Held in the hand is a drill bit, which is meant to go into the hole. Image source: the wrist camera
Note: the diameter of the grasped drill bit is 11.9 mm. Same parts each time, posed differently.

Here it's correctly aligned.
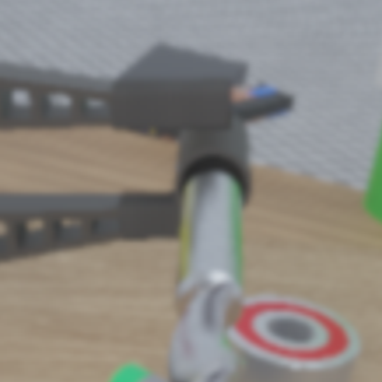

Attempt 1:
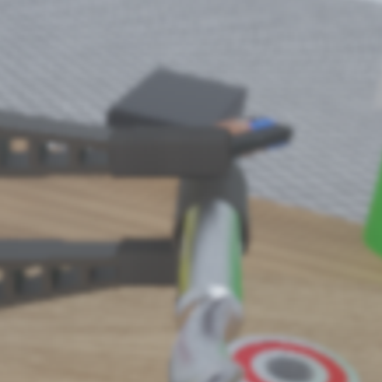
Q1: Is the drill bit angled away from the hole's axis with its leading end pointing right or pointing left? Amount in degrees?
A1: 0°
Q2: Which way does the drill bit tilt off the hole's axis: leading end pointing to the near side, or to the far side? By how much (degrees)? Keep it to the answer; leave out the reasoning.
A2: 3° to the far side
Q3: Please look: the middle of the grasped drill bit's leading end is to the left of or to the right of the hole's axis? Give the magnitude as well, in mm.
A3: 0.1 mm right
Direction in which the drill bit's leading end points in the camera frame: [0.01, -0.42, 0.91]

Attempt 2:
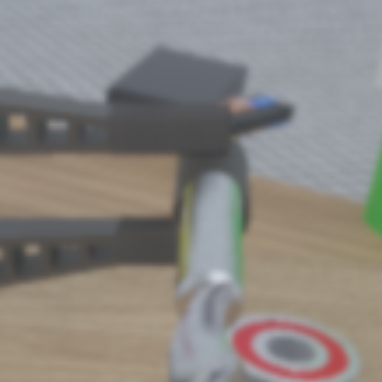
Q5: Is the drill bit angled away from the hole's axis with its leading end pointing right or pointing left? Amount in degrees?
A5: 0°
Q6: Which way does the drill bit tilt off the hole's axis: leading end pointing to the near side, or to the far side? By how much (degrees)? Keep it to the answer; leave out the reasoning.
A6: 0°
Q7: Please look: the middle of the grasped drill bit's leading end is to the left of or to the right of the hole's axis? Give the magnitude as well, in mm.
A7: 0.1 mm right
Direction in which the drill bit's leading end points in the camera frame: [0.01, -0.47, 0.88]

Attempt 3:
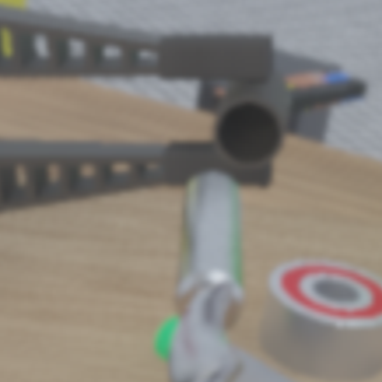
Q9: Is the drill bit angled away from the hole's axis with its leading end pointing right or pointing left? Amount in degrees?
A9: 5° left
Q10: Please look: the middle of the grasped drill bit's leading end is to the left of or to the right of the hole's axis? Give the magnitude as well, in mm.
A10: 3.9 mm left
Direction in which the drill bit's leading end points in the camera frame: [0.01, -0.47, 0.88]

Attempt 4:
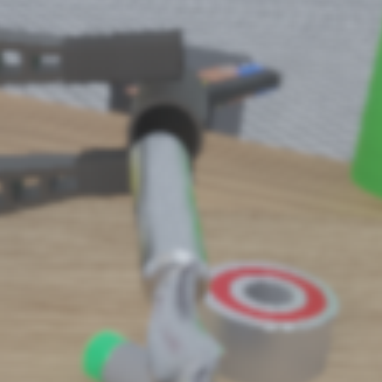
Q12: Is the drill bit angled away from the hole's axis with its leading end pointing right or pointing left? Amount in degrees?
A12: 7° left
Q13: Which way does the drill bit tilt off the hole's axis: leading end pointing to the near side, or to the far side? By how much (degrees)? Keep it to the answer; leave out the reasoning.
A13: 4° to the near side
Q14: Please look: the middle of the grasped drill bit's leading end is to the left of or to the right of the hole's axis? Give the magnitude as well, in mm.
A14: 0.6 mm left
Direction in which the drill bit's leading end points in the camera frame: [-0.10, -0.54, 0.83]

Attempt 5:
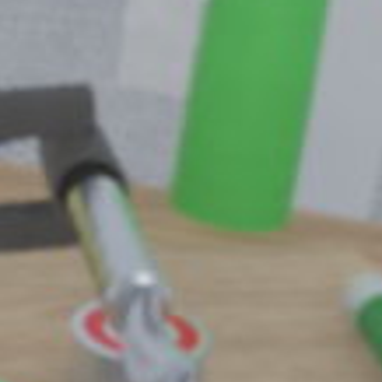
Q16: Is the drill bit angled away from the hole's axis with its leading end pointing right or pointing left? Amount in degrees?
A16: 0°
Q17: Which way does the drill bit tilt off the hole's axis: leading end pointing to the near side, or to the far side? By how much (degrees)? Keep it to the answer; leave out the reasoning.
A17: 0°
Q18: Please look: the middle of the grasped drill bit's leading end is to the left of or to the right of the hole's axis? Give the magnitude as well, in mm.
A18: 0.3 mm right
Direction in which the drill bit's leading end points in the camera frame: [-0.22, -0.46, 0.86]

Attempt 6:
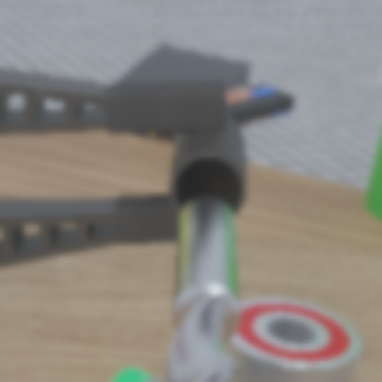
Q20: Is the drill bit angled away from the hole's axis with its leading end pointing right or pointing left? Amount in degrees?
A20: 1° left
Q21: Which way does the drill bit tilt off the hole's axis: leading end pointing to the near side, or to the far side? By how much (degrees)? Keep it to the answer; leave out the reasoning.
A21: 3° to the far side
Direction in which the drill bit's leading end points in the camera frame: [0.00, -0.42, 0.91]

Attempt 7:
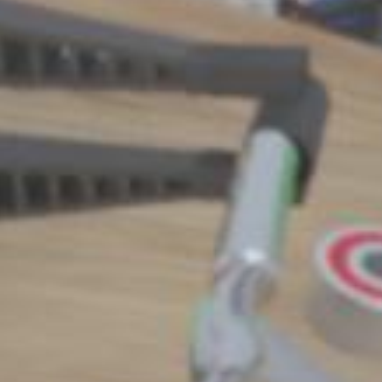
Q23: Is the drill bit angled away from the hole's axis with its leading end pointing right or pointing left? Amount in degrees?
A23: 3° left
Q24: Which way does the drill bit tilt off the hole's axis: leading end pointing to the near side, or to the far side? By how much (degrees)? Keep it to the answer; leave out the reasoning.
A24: 4° to the far side
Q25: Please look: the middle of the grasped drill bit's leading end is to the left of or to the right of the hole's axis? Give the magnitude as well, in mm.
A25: 2.2 mm left
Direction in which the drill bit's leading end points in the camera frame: [0.12, -0.55, 0.83]
